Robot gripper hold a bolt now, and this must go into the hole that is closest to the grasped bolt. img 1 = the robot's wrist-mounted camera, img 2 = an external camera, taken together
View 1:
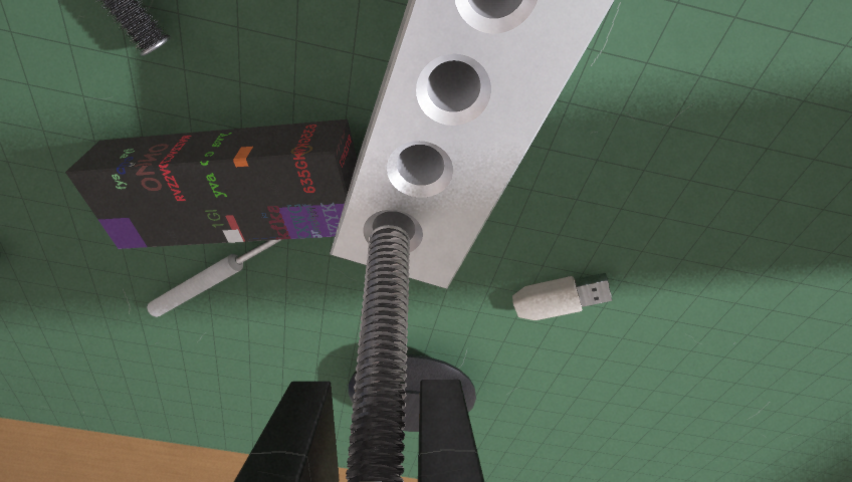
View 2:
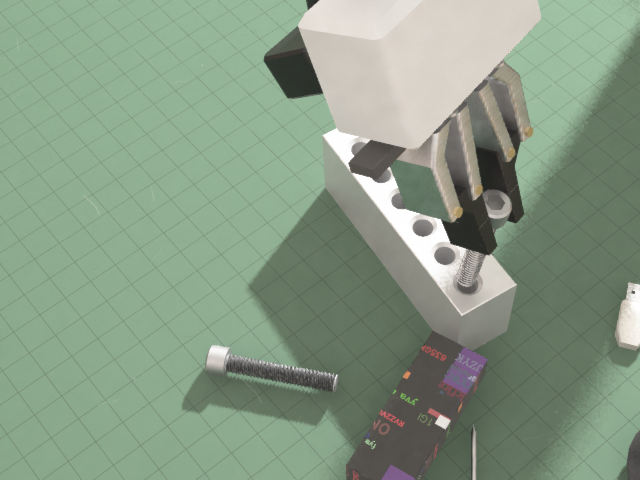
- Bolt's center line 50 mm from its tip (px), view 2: [486, 224]

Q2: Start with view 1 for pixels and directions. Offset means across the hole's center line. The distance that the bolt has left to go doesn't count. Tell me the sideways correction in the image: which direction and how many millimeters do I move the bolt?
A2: Right, 0.7 mm

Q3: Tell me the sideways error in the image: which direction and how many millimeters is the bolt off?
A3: Left, 0.7 mm
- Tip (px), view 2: [465, 278]

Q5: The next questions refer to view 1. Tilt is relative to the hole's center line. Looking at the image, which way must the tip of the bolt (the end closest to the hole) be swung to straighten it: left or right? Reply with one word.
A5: right

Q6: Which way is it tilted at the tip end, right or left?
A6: left
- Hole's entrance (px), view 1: [393, 233]
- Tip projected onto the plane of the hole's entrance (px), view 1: [390, 229]
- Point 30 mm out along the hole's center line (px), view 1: [377, 328]
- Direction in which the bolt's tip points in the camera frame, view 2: [-0.08, 0.52, 0.85]
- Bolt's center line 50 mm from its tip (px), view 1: [376, 448]
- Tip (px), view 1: [389, 238]
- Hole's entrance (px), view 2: [467, 282]
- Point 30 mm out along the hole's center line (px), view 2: [472, 249]

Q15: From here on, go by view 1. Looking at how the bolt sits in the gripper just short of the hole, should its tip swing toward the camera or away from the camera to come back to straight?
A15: Its tip should swing 5° away from the camera.

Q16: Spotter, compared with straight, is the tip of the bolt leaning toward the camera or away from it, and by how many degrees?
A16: Toward the camera, 5°

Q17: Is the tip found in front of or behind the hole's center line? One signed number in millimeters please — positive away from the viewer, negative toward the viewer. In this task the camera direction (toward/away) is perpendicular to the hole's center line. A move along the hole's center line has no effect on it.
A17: -1.0
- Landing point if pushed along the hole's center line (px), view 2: [465, 281]
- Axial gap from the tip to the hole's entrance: 3.2 mm
